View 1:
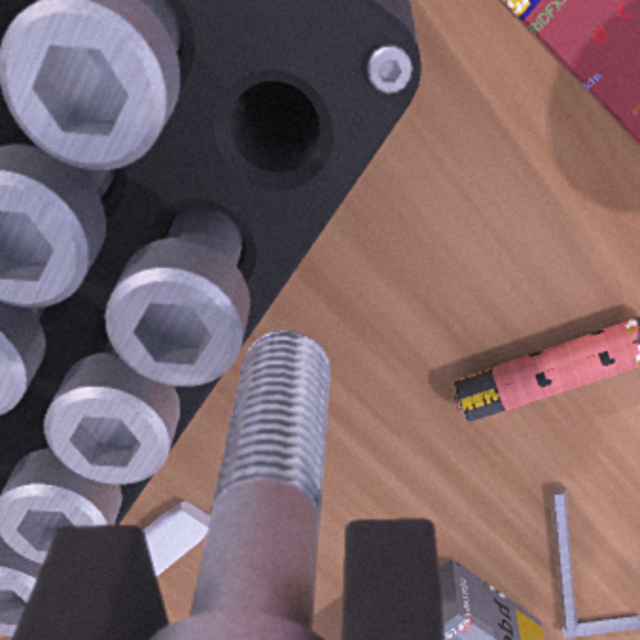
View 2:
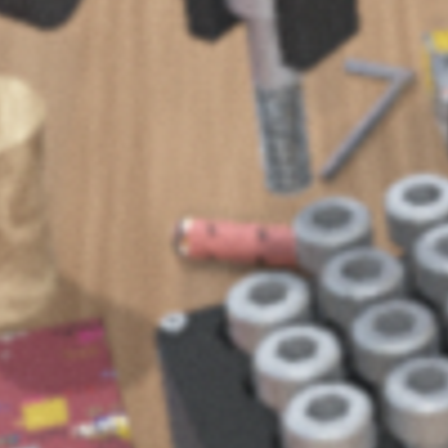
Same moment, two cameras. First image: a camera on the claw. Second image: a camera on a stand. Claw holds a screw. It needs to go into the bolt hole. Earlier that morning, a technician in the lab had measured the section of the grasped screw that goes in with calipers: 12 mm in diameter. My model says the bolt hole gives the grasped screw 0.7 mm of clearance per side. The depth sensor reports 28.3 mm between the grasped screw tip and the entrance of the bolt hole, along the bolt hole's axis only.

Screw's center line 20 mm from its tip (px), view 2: (281, 113)
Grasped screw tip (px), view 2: (289, 183)
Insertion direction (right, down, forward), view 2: [0.01, 0.82, 0.58]
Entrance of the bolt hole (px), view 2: (251, 328)
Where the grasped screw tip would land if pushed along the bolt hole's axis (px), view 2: (300, 277)
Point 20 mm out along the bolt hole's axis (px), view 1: (260, 183)
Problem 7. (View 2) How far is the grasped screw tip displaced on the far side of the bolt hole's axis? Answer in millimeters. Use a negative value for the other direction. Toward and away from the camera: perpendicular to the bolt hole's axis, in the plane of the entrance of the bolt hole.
18.0
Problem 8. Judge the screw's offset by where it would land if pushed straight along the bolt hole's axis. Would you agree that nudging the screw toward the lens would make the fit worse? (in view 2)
No
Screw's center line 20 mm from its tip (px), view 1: (274, 457)
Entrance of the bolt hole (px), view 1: (274, 132)
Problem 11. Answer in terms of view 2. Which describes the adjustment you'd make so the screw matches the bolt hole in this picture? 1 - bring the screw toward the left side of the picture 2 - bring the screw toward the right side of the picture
1
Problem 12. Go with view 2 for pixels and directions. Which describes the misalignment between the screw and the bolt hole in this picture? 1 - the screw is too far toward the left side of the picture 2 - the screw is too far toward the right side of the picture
2
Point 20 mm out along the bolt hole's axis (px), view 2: (242, 261)
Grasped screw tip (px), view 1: (287, 365)
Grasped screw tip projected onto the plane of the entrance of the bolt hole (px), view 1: (300, 271)
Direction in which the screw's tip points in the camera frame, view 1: [0.00, -0.63, 0.78]
